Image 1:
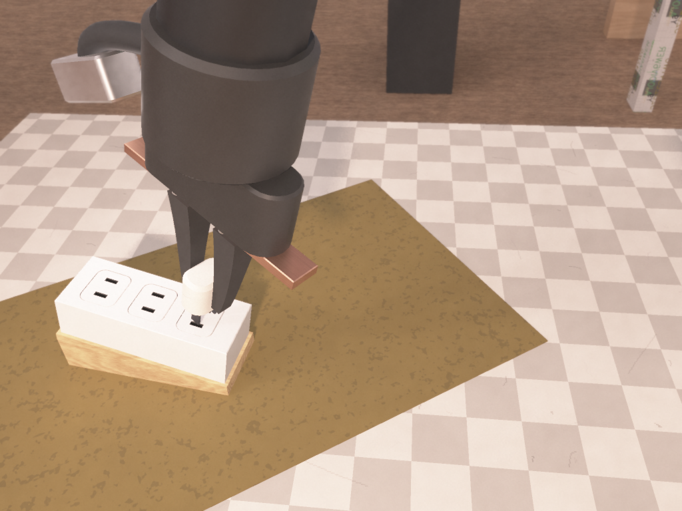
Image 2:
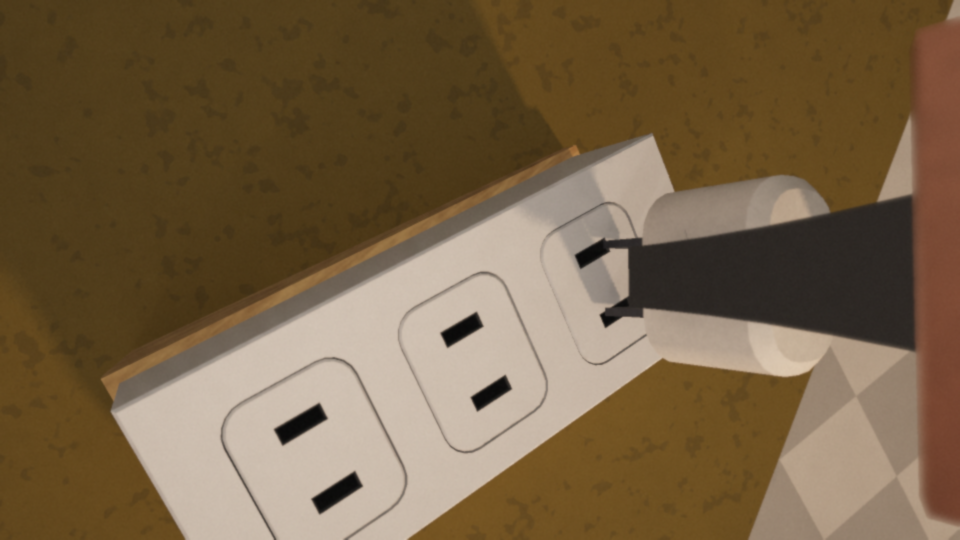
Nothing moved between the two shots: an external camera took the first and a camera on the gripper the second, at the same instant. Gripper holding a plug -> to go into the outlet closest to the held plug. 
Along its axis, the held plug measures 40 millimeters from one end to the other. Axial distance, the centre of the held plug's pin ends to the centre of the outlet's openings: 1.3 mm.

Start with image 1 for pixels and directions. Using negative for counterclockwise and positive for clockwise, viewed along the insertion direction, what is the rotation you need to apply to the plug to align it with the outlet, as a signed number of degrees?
-26°
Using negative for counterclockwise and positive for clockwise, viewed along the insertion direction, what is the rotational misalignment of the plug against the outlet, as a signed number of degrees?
+26°
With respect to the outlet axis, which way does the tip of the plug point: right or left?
Left
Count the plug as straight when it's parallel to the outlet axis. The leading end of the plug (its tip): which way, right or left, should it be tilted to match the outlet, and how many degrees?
Right, 3°
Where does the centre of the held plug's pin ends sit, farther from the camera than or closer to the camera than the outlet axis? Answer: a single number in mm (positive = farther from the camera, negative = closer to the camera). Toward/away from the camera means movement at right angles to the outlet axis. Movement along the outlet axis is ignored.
-0.6
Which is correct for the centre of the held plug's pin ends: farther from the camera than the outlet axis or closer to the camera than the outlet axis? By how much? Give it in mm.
0.6 mm closer
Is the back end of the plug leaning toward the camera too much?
Yes
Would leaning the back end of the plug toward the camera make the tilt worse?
Yes
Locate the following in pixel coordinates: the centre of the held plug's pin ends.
(203, 316)
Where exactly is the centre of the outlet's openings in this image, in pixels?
(200, 317)
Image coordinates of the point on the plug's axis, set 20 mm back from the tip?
(206, 294)
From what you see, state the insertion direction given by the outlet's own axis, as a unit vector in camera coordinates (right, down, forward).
[-0.16, 0.73, 0.66]
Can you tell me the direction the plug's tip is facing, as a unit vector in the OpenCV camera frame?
[-0.21, 0.69, 0.69]
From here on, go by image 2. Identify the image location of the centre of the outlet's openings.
(604, 282)
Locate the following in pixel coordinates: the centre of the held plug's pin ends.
(615, 277)
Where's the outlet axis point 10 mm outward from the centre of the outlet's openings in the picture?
(638, 282)
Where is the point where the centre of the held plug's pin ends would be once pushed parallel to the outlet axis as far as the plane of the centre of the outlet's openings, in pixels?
(611, 278)
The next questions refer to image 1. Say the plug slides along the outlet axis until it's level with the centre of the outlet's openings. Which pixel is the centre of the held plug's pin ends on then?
(203, 317)
